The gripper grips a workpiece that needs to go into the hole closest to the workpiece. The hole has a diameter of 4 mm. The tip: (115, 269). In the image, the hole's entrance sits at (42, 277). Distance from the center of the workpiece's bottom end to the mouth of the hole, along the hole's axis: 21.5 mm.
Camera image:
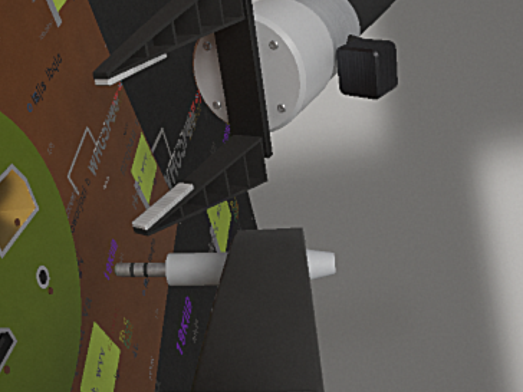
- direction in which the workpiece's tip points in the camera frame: [-1.00, 0.06, 0.04]
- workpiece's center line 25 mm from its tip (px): (214, 268)
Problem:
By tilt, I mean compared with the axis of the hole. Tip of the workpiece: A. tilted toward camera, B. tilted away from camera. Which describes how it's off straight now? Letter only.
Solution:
A
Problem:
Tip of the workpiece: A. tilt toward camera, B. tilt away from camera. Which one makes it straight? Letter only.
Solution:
B
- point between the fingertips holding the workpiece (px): (272, 252)
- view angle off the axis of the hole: 56 deg
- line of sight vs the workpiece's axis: 70 deg
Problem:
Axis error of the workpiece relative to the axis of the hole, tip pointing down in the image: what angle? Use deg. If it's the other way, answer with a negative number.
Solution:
-4
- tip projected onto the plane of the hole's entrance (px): (44, 274)
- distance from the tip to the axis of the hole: 1.3 mm
